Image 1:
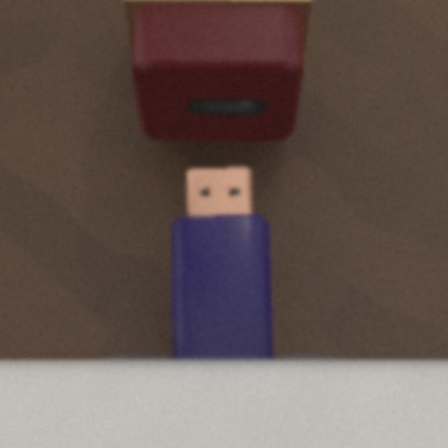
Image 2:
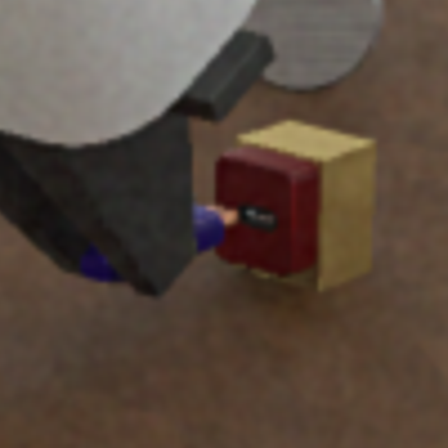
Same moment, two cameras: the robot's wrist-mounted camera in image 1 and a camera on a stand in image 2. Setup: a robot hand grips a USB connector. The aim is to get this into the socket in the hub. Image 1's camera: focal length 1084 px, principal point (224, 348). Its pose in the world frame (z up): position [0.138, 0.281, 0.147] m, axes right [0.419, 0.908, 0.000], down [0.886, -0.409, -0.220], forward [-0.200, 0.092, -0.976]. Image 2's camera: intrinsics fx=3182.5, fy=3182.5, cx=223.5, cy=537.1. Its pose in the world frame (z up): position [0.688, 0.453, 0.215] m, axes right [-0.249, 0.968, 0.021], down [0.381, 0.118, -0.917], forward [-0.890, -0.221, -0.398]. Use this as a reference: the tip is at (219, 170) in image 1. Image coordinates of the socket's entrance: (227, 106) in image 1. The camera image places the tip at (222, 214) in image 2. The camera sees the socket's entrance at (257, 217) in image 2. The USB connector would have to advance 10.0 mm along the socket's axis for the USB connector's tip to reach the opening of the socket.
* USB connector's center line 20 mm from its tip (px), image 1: (222, 325)
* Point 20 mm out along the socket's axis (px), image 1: (226, 252)
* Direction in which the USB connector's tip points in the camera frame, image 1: [-0.02, -0.98, 0.18]
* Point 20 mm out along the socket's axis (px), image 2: (194, 239)
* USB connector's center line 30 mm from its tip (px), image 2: (127, 255)
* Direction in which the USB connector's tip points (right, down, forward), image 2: [0.62, -0.34, 0.71]
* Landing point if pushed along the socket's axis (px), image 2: (253, 203)
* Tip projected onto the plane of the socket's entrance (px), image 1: (219, 97)
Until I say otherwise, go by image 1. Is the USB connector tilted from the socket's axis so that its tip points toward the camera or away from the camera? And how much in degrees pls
Toward, 2°
